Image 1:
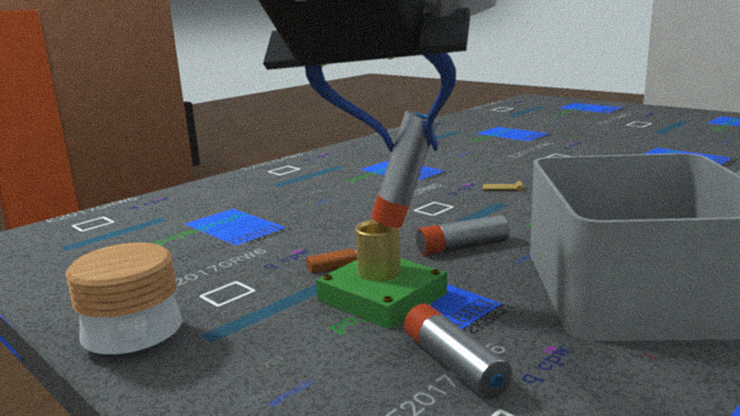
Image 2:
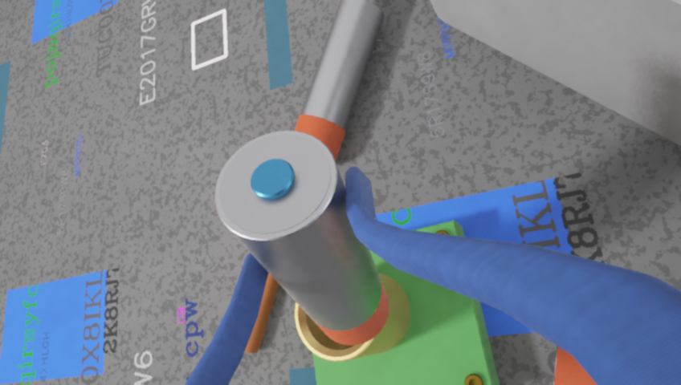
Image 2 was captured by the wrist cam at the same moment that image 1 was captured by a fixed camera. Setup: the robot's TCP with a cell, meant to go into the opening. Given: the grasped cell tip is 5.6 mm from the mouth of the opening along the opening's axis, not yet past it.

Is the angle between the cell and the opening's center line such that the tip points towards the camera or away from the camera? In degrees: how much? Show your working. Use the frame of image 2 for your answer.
Tip at [352, 308]
50 mm back along its center line: [306, 233]
If it were straight, that would be at [252, 305]
The difference has a component of 42.3 px towards the camera
At about 4.4 px/mm, that's 42.3 / 4.4 = 9.6 mm
Its rear end leans asin(9.6 / 50) = 11° that way, so its tip points away from the camera
Answer: 11° away
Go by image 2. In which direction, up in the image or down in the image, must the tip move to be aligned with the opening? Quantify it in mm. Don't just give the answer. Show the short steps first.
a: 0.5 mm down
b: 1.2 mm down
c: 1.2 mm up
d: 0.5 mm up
Tip at [352, 308], opening at [335, 312]
Gap along the axis ≈ 5.6 mm
Pushed straight in, it lands at [360, 308]
Its miss has a component of 4.2 px up in the image
Scale that way ≈ 3.43 px/mm
Offset = 4.2 / 3.43 = 1.2 mm
Answer: b
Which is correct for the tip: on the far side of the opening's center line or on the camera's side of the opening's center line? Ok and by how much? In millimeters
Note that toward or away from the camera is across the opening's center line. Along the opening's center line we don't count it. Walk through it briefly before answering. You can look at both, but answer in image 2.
Image 2: tip at [352, 308], opening at [335, 312]
Image 1: tip at [386, 221], opening at [377, 226]
Let g be the gap along the axis, d the offset away from image 2's camera, and s the offset downward in image 2
s ≈ -1.2 mm
In image 2 it looks -5.1 mm out along the axis: 0.42 g + 0.91 d + 0.01 s = -5.1
In image 1 it looks 3.2 mm out along the axis: 0.94 g + 0.28 d - 0.21 s = 3.2
Solving: g = 5.6 mm, d = -8.2 mm
Answer: 8.2 mm to the camera's side
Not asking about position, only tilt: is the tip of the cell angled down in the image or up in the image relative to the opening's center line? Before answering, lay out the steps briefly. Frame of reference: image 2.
Tip at [352, 308]
50 mm back along its center line: [306, 233]
If it were straight, that would be at [252, 305]
The difference has a component of 72.6 px up in the image
At about 5.16 px/mm, that's 72.6 / 5.16 = 14.1 mm
Its rear end leans asin(14.1 / 50) = 16° that way, so its tip points down in the image
Answer: down
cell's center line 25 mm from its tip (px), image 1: [398, 184]
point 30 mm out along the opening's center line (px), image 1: [375, 182]
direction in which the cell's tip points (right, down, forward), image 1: [-0.30, 0.91, 0.29]
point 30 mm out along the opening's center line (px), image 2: [284, 311]
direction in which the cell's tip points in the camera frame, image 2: [0.21, 0.50, 0.84]
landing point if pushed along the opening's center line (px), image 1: [386, 229]
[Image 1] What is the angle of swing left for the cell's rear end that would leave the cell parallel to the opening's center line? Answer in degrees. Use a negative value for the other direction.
+20
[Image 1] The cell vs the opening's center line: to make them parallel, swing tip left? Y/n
no
